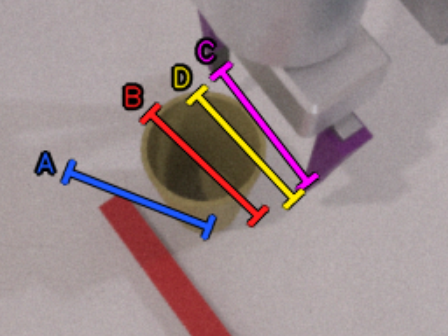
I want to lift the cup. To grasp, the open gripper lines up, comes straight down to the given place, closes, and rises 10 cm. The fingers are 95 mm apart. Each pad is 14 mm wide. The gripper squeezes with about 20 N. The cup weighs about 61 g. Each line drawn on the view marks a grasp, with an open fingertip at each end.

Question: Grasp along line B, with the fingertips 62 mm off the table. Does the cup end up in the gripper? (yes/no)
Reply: yes
